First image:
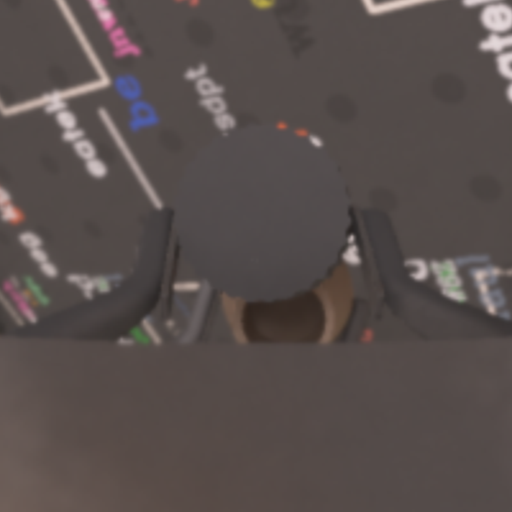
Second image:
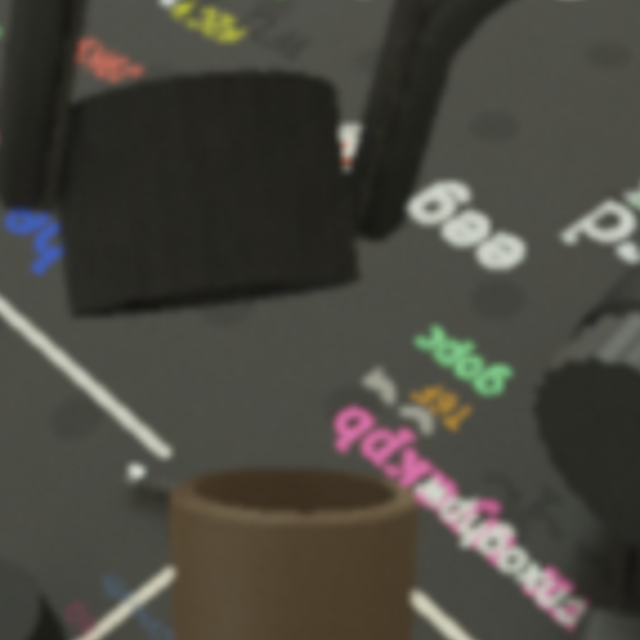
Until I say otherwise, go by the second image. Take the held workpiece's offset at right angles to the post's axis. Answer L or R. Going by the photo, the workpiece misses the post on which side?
L
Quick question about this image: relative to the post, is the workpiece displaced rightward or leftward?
It's displaced leftward.
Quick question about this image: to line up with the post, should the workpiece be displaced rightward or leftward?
It should be displaced rightward.
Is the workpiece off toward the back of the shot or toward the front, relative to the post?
Toward the back
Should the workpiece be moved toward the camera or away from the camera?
toward the camera
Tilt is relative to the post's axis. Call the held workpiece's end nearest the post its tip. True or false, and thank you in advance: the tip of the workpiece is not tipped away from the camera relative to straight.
True
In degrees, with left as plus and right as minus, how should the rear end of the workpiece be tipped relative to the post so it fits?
-7.6°
